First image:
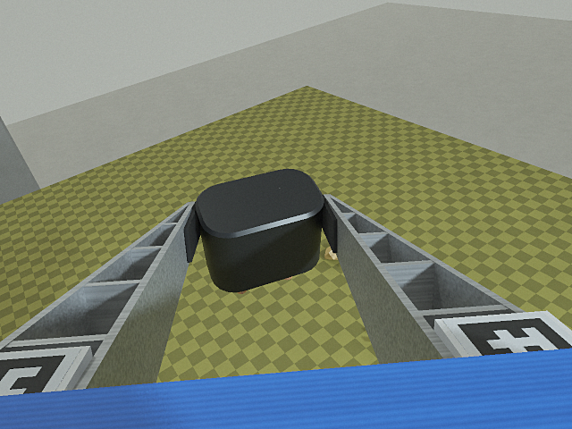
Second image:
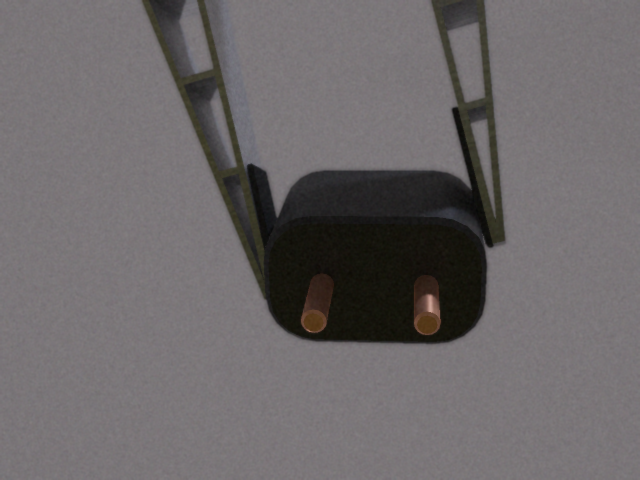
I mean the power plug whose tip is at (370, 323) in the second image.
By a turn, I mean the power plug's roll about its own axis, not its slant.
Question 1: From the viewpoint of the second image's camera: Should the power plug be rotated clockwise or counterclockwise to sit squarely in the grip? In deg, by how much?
16 degrees counterclockwise

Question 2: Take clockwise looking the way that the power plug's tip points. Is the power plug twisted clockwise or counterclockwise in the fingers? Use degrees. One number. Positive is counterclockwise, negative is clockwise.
16
